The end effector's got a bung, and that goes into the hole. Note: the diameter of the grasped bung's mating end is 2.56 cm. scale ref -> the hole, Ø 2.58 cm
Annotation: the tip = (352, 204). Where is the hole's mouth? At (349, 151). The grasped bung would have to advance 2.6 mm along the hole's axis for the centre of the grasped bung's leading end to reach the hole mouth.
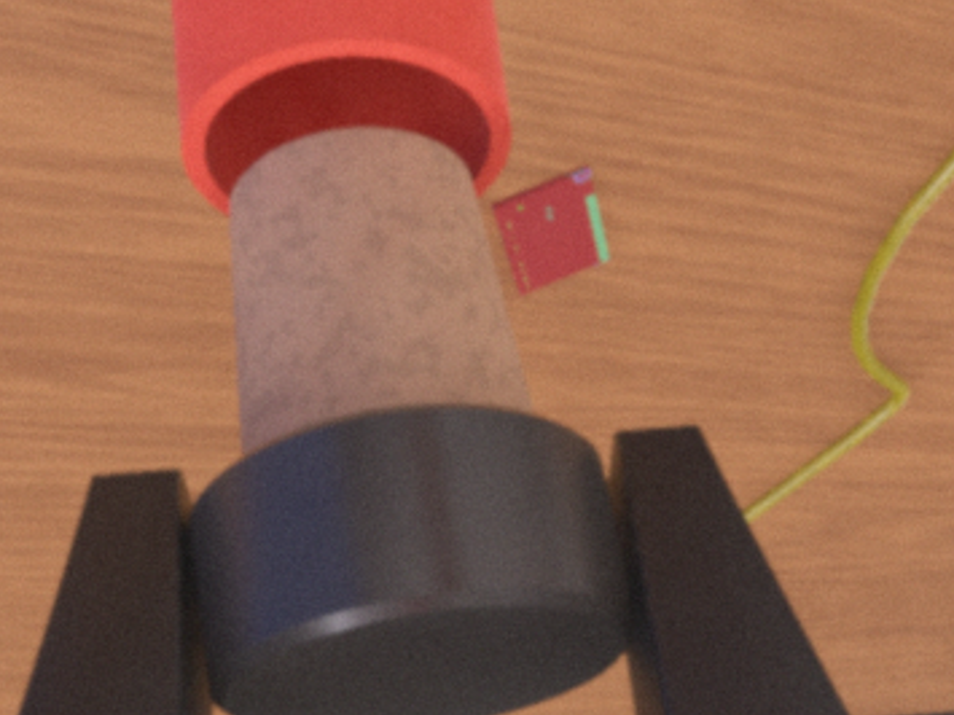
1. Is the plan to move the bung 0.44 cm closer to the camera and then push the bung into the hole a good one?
No. Tilt the bung's back end 3° left, pivoting on its tip. Then make that move, and push it straight in.
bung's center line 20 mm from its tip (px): (383, 397)
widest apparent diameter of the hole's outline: 287 px
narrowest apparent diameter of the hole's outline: 175 px
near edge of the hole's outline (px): (339, 56)
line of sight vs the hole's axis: 54°
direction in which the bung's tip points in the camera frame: [-0.18, -0.94, 0.30]
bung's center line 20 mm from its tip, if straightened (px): (373, 398)
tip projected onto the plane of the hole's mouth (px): (349, 180)
